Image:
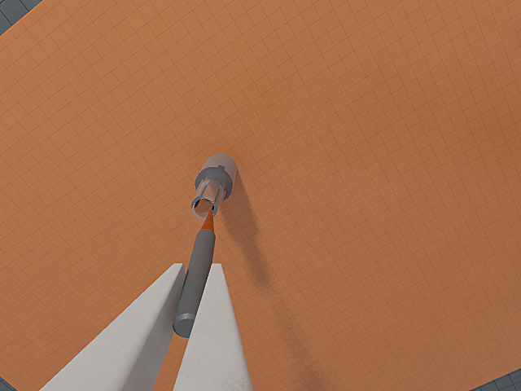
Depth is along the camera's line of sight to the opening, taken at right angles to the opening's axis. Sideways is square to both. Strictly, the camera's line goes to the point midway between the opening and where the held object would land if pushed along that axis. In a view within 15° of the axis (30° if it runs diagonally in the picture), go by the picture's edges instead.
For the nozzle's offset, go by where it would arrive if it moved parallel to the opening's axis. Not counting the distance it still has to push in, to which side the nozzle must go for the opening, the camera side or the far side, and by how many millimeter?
To the far side, 3 mm.
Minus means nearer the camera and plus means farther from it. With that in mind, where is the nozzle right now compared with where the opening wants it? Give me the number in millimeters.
-3 mm
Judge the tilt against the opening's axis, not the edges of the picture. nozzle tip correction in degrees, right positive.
3
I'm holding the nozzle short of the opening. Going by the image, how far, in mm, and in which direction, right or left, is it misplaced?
4 mm, right
